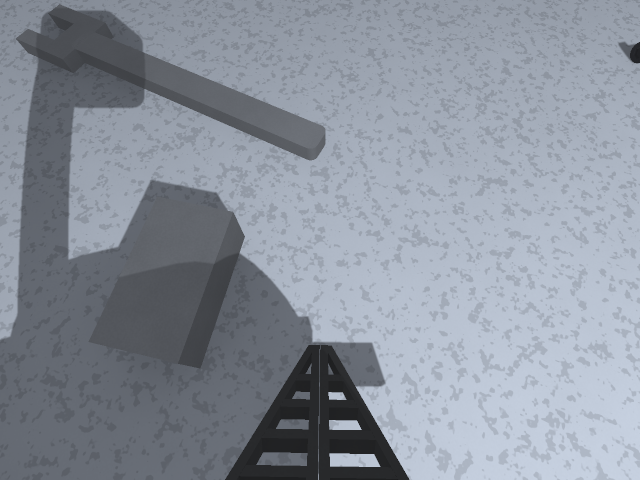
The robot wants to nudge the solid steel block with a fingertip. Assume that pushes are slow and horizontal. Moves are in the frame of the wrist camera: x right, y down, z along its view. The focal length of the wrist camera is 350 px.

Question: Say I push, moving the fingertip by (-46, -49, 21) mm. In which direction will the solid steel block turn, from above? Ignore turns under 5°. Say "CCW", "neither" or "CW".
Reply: CCW

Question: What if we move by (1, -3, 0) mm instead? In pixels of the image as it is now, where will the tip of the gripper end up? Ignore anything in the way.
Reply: (323, 342)

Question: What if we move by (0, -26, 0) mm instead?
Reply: (319, 283)

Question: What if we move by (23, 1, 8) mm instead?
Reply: (373, 345)
